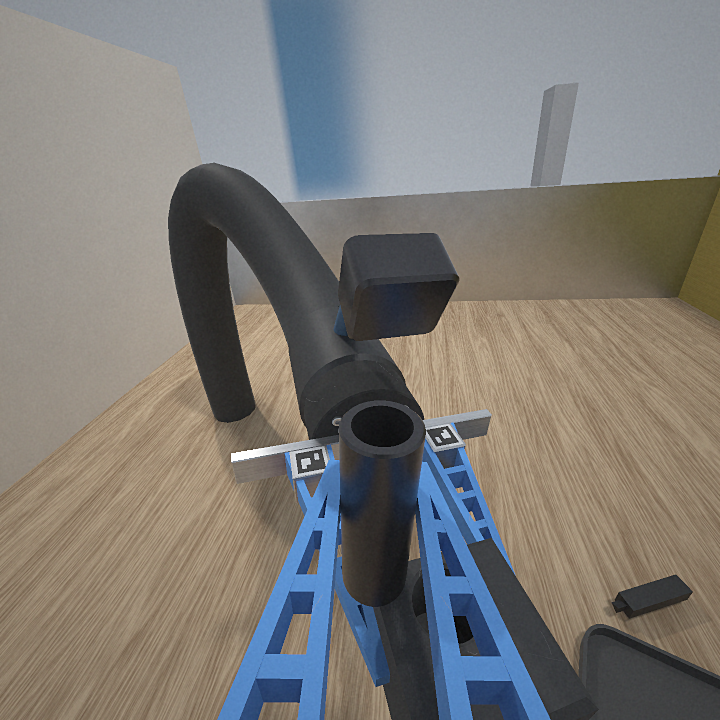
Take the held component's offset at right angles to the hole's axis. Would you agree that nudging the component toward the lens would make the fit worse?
No
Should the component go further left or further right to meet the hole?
right
